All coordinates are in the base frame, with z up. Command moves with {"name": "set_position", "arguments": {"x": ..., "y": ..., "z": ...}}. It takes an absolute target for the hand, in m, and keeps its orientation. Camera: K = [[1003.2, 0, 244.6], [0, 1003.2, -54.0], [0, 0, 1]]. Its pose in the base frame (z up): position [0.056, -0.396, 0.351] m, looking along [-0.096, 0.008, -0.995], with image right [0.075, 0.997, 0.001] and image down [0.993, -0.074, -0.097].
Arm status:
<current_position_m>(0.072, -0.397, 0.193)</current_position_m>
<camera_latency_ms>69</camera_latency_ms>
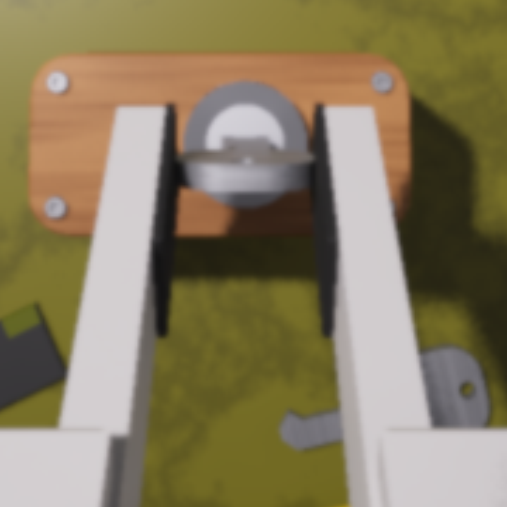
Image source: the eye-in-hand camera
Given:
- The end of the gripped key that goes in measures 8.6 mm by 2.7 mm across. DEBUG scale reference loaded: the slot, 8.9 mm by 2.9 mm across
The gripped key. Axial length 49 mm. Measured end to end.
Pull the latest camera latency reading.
69 ms

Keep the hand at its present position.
{"name": "set_position", "arguments": {"x": 0.072, "y": -0.397, "z": 0.193}}

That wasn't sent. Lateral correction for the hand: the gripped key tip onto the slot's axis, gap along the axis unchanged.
{"name": "set_position", "arguments": {"x": 0.072, "y": -0.397, "z": 0.193}}
